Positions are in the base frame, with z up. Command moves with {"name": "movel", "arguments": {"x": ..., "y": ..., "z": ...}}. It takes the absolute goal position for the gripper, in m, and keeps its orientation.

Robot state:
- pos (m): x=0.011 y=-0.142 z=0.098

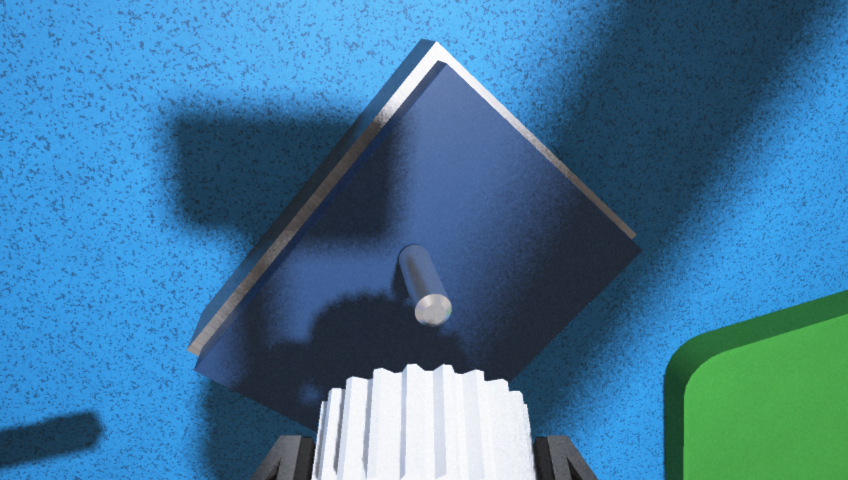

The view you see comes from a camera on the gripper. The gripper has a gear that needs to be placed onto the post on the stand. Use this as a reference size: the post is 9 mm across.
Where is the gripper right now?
x=0.011 y=-0.142 z=0.098
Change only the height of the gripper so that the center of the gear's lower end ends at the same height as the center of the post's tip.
{"name": "movel", "arguments": {"x": 0.011, "y": -0.142, "z": 0.075}}
